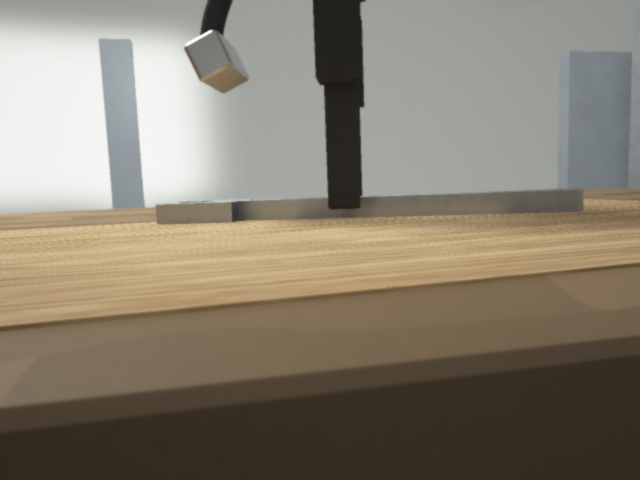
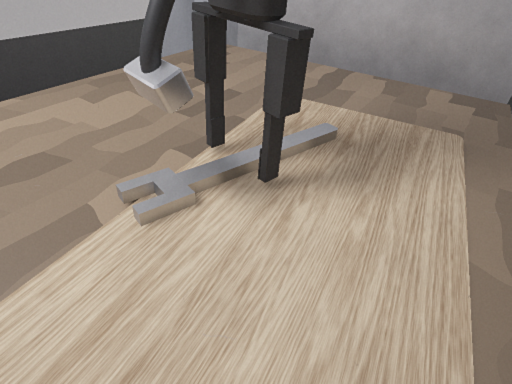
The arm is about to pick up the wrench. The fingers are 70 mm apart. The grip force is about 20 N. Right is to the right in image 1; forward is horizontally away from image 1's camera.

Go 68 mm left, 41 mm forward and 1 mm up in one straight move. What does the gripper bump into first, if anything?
The wrench
